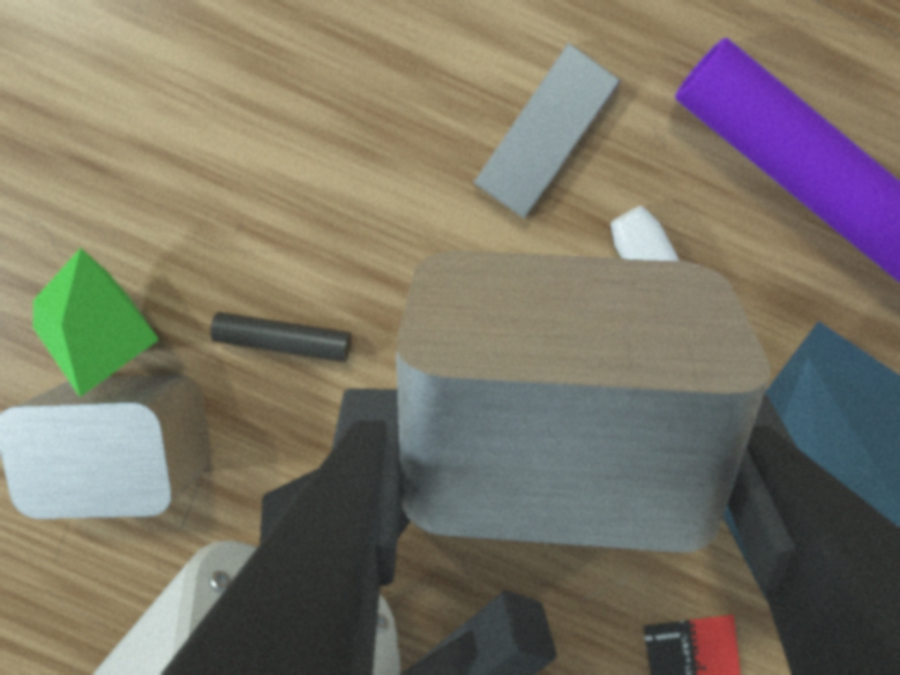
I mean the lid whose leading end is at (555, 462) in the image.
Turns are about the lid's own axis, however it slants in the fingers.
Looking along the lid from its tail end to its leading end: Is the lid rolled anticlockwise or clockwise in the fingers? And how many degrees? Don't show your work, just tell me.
4 deg clockwise
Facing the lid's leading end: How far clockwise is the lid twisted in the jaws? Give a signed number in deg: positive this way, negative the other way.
-4
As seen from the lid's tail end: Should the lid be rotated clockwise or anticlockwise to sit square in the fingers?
Anticlockwise
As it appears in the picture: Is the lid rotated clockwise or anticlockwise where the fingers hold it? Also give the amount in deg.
4 deg clockwise
